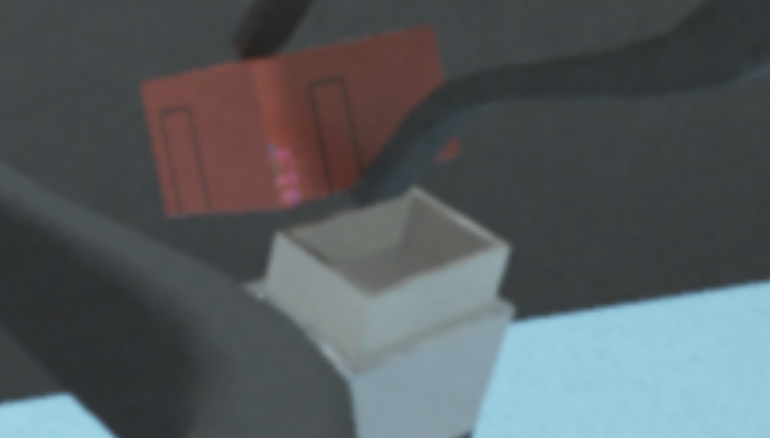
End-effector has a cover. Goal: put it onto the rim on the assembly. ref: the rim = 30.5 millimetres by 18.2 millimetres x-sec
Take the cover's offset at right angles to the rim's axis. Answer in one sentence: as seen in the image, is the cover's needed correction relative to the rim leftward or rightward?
Its needed correction is rightward.
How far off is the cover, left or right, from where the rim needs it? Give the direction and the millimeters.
12.9 mm left
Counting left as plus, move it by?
-12.9 mm
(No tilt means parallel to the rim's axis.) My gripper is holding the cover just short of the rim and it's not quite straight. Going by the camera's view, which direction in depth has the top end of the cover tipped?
Away from the camera
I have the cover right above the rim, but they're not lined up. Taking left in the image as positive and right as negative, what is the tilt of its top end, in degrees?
25°
